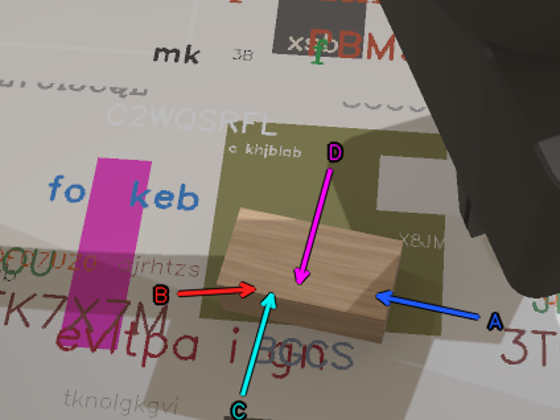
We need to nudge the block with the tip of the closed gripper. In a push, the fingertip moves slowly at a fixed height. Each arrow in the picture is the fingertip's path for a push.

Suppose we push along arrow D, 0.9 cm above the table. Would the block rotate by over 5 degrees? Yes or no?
Yes
